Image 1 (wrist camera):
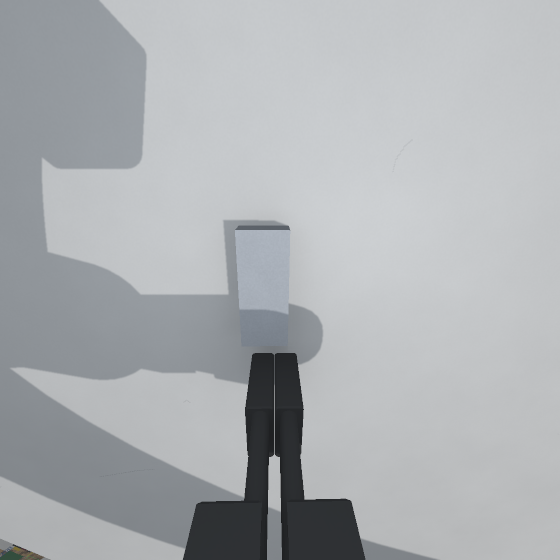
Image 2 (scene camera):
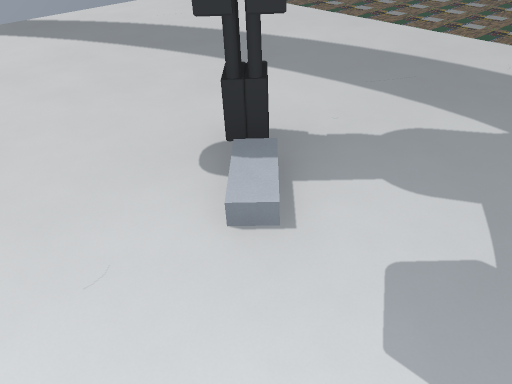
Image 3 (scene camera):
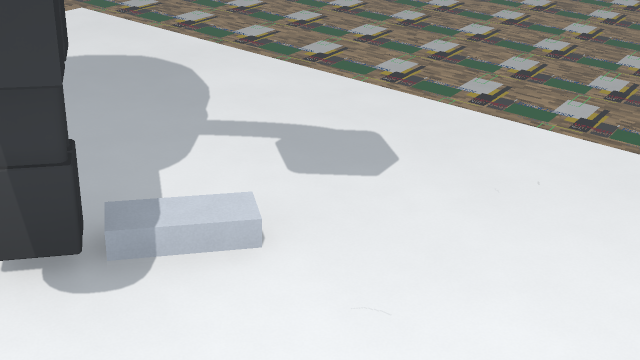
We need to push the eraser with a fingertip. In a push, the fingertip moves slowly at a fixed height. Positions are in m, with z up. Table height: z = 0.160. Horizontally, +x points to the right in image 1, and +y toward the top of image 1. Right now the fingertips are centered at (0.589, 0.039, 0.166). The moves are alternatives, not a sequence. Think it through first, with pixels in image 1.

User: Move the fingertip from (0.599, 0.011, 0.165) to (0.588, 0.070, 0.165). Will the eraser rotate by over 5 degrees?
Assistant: Center of mass: (264, 288)
Path: (294, 414) to (271, 317)
The line of the push goes through the center of mass.
That leaves almost no lever to turn it.
Answer: No.

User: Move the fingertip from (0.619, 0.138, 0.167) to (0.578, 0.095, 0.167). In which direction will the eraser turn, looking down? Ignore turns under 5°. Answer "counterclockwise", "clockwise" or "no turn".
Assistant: Center of mass: (264, 288)
Path: (360, 142) to (245, 265)
Looking along the push, its line passes 0.012 m right of the center of mass.
Pushing on the right turns it counterclockwise.
Answer: counterclockwise
